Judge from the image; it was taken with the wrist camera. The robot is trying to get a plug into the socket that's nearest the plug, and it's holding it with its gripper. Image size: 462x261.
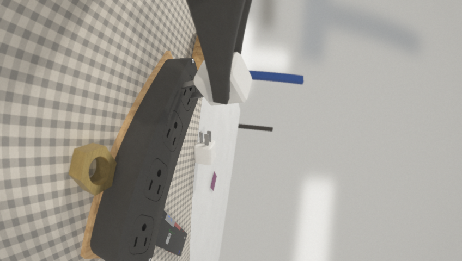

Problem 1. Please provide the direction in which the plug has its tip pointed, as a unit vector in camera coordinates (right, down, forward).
[-0.88, 0.02, 0.47]
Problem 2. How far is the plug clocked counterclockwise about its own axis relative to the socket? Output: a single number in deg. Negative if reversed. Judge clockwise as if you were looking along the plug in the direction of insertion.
0
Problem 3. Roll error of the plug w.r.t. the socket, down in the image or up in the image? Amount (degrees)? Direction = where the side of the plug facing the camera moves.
0°
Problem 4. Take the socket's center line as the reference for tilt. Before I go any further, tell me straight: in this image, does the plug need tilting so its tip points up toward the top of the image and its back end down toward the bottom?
Yes
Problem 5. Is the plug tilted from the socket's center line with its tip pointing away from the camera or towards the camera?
away
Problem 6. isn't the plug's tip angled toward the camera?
no
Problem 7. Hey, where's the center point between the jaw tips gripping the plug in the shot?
(227,83)
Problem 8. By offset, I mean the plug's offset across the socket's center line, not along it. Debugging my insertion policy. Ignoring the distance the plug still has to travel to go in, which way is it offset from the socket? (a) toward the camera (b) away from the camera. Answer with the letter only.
a
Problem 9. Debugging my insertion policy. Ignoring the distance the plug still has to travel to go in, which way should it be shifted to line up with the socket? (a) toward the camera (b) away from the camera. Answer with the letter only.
b
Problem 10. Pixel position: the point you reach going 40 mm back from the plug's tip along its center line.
(231,78)
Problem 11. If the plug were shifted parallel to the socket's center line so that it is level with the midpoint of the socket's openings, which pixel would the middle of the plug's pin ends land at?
(183,86)
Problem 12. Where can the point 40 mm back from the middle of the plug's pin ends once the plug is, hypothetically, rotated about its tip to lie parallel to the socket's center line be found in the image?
(236,88)
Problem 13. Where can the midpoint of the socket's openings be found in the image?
(188,93)
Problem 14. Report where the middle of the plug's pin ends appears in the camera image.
(189,86)
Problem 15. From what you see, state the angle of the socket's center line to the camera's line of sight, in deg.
66°
